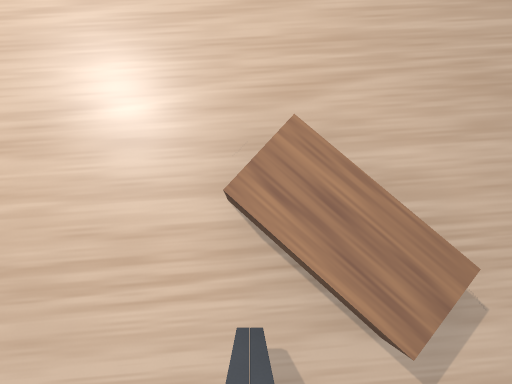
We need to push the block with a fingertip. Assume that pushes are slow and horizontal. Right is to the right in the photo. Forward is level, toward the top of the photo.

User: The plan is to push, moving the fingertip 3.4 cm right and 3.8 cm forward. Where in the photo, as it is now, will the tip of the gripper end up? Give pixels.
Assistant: (330, 243)

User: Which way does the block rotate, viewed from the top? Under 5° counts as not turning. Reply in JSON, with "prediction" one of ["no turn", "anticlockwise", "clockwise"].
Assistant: {"prediction": "no turn"}

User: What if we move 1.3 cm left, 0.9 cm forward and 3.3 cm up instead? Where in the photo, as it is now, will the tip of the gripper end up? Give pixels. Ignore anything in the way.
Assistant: (207, 342)
